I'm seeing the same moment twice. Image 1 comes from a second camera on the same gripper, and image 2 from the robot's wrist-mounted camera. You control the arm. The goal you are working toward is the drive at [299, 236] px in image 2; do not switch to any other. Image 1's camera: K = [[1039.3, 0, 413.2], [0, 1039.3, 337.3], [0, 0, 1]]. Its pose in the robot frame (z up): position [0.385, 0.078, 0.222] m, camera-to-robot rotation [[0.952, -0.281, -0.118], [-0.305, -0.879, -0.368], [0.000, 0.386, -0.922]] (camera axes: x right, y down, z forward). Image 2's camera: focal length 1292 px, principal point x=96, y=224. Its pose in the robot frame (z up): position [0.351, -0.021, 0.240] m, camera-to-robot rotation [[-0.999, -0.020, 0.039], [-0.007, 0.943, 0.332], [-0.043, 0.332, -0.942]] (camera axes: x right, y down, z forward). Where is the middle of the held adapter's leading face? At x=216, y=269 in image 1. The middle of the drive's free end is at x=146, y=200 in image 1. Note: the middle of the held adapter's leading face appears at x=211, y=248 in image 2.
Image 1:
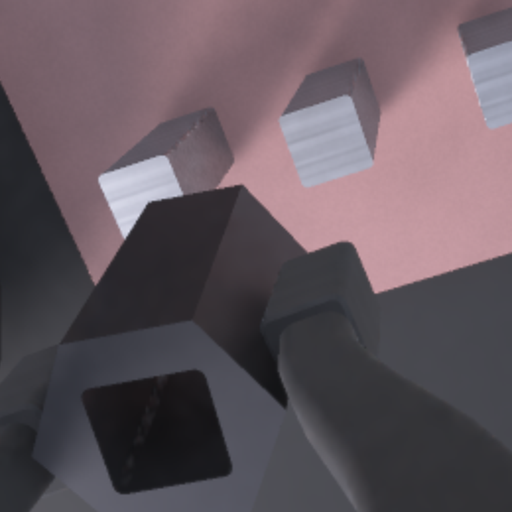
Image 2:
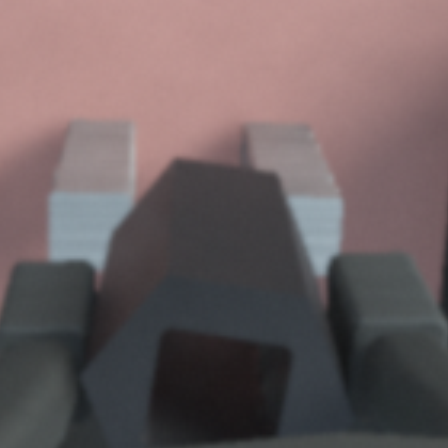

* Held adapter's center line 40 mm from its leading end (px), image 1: x=171, y=396
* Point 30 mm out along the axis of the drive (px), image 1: x=96, y=255
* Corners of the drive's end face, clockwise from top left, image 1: x=96, y=176, x=165, y=153, x=194, y=223, x=126, y=245
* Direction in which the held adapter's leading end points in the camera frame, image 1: [-0.04, -0.42, 0.91]
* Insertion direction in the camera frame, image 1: [0.00, -0.39, 0.92]
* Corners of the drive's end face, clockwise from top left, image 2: x=260, y=196, x=343, y=198, x=337, y=275, x=256, y=273
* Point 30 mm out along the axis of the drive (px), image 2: x=322, y=312
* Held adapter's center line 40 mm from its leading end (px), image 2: x=215, y=365
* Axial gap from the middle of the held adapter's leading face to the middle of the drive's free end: 28 mm
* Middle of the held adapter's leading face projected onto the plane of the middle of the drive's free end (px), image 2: x=204, y=186
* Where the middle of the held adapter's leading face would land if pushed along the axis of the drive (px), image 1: x=245, y=216

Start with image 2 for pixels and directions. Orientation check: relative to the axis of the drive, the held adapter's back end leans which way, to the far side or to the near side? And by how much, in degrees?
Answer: Near side, 3.1 deg

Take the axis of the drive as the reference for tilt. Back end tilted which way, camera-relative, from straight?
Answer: Toward the camera.

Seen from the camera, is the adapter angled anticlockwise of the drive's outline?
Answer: No

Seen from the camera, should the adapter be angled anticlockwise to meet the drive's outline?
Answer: Yes

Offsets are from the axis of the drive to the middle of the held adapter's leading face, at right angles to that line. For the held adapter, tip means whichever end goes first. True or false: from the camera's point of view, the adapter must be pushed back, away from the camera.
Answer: True

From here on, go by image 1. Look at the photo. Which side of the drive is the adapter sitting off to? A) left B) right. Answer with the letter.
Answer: B

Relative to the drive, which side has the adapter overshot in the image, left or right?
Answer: Right
